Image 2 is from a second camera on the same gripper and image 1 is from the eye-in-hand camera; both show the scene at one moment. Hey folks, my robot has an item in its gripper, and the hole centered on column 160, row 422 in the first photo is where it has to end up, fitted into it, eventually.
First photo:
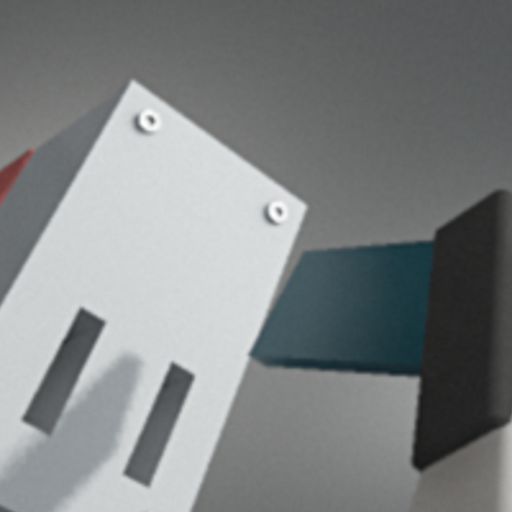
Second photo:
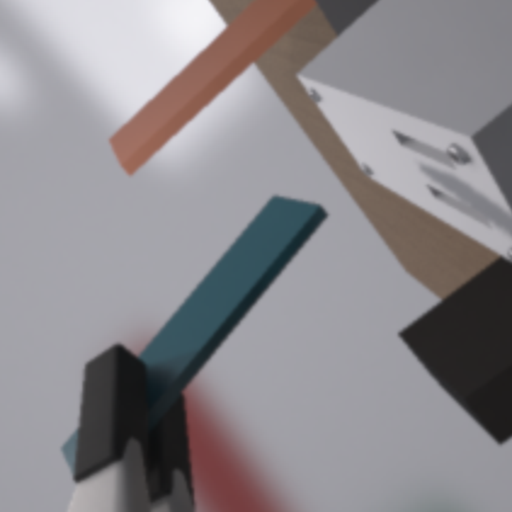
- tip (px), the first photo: [284, 307]
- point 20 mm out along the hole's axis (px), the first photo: [239, 392]
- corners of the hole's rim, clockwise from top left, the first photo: [171, 360], [196, 375], [149, 489], [121, 474]
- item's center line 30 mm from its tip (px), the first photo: [397, 306]
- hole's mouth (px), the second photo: [422, 148]
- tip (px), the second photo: [300, 203]
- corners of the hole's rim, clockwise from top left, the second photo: [390, 128], [447, 152], [457, 170], [400, 145]
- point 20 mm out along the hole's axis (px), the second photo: [340, 215]
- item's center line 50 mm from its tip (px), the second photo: [157, 374]
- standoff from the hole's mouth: 23.4 mm
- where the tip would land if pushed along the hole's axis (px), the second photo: [385, 132]
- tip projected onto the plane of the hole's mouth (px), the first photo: [194, 347]
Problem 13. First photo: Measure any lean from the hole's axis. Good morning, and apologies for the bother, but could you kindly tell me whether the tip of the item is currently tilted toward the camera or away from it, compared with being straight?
Away
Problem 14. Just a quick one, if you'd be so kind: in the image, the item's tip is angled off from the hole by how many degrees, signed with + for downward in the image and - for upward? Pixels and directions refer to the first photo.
-11°
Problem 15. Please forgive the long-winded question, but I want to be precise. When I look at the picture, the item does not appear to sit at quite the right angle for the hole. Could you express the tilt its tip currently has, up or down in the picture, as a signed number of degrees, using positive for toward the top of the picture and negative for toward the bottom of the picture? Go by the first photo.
+11°
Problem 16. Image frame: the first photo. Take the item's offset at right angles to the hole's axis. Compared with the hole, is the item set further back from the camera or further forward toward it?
Further back
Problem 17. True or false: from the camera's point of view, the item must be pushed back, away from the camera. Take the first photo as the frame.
False
